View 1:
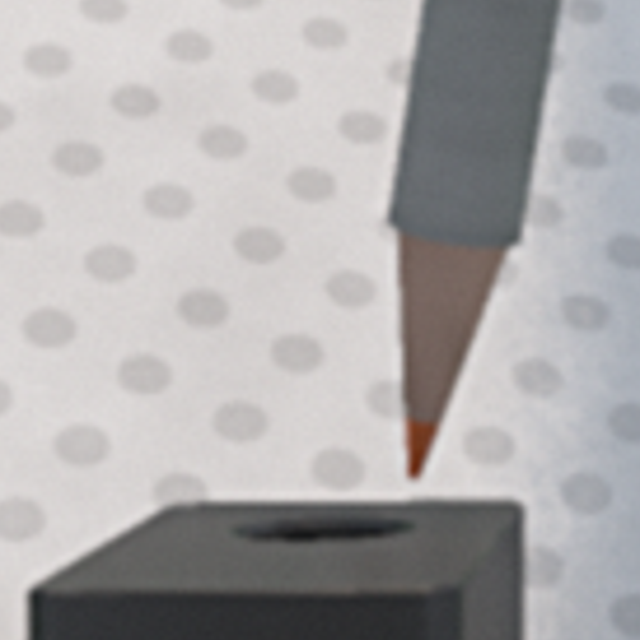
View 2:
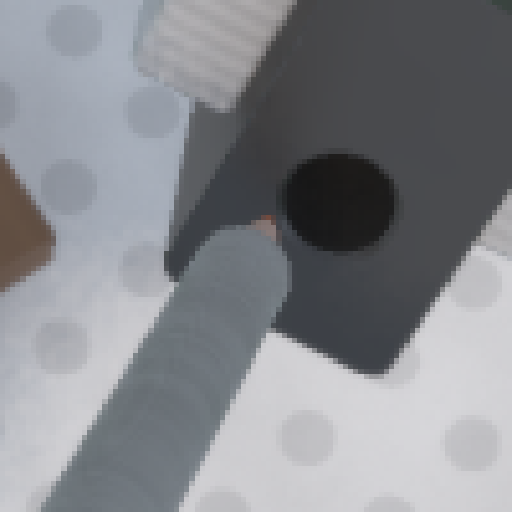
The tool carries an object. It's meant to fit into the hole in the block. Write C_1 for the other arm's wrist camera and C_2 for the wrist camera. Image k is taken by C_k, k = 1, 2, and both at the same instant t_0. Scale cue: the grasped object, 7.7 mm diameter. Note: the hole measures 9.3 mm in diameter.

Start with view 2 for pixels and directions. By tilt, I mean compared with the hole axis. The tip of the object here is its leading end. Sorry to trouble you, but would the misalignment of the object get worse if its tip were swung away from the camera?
Yes
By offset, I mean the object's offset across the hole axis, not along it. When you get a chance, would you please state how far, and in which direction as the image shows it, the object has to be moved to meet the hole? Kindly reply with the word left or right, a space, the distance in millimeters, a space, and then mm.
right 5.4 mm
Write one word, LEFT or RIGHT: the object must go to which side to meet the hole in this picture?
RIGHT
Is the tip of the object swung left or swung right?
It's swung right.
